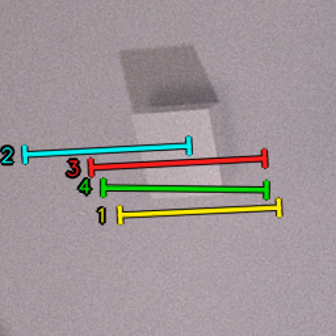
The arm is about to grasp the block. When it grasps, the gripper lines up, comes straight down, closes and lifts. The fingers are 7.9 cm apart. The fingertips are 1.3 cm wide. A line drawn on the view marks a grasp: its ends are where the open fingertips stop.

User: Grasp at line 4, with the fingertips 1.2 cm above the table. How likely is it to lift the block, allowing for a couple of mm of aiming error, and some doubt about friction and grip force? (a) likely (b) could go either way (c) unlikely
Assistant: a
